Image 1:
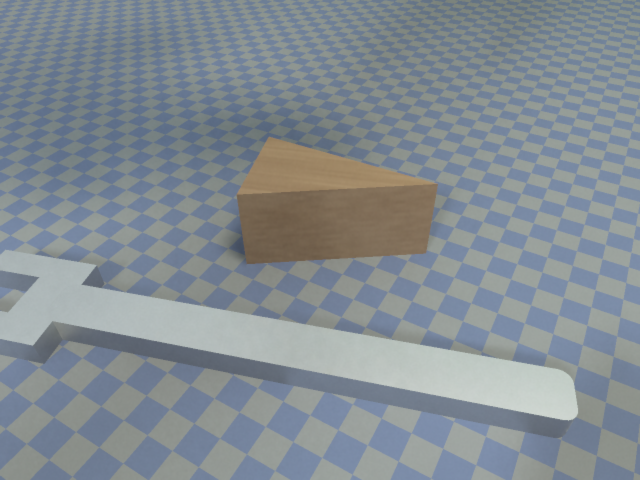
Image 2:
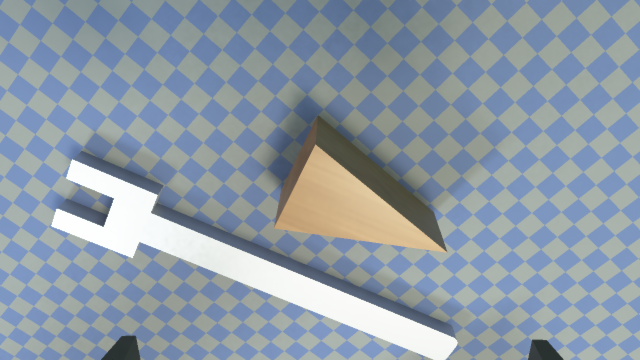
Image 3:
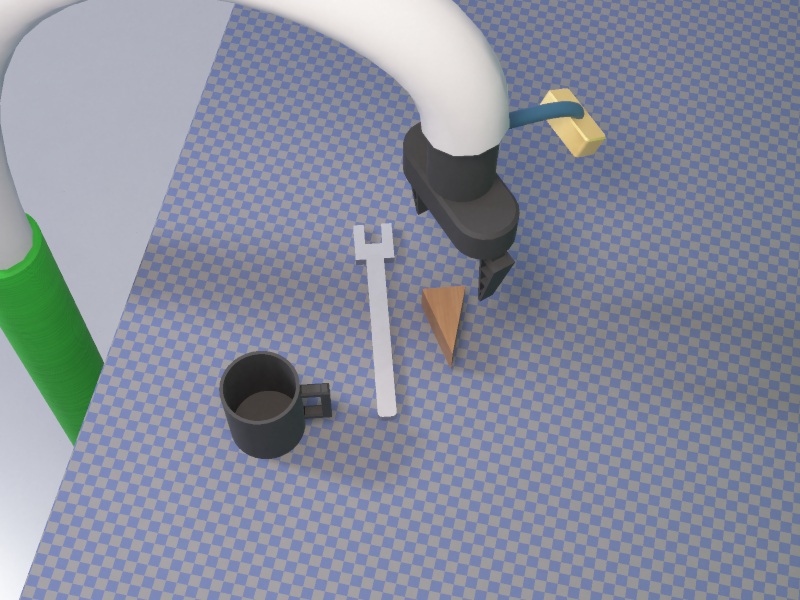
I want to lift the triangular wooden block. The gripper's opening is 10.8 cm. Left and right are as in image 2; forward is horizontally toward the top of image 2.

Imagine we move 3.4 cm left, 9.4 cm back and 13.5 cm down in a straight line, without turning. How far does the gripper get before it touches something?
About 15.7 cm
